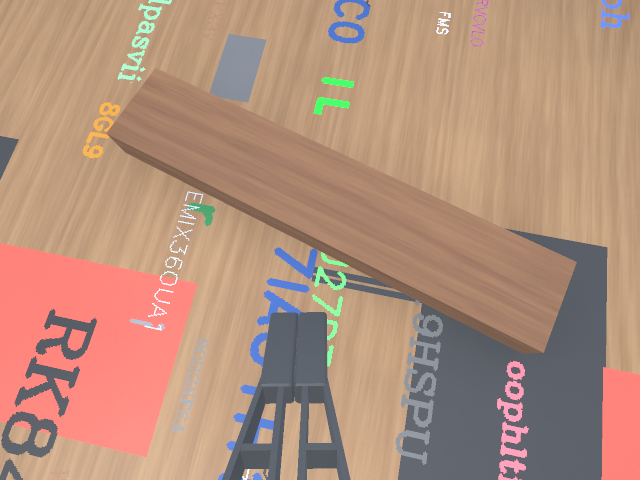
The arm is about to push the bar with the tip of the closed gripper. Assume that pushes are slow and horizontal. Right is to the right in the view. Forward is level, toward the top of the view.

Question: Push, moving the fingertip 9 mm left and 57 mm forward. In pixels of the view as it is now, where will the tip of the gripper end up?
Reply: (277, 167)

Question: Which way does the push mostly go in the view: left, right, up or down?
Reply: up

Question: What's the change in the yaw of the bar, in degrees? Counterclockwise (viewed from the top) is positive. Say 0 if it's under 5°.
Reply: -13

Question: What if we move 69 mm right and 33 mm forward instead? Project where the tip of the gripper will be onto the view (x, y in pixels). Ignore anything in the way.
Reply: (493, 225)
